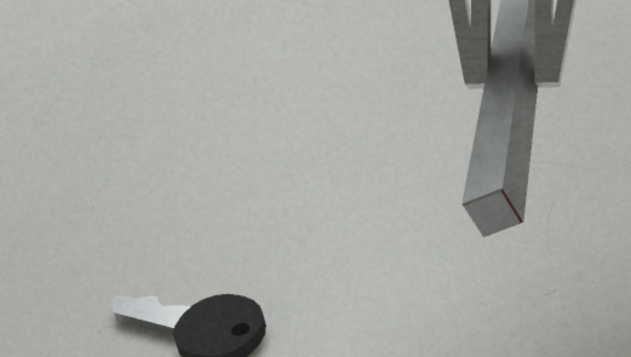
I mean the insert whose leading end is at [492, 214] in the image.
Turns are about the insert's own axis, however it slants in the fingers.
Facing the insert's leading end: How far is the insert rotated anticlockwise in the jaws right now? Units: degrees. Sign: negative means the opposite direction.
24

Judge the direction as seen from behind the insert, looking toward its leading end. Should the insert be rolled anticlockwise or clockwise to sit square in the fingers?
Anticlockwise
